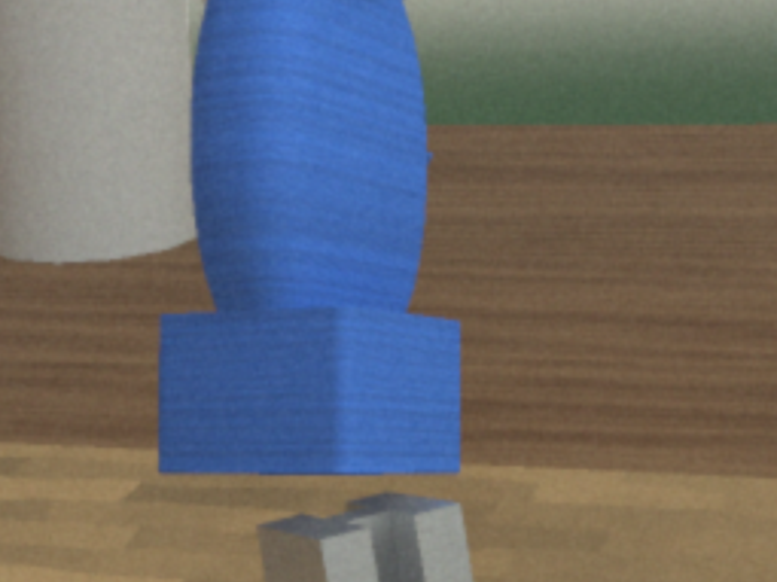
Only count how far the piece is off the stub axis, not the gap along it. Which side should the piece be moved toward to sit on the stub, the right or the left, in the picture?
right
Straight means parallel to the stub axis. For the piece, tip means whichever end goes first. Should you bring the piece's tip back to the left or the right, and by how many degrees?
The right, 10°
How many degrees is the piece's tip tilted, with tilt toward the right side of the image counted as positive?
-10°
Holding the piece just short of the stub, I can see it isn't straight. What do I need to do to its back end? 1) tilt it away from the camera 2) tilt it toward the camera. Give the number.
2
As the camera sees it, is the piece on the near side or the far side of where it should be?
the far side
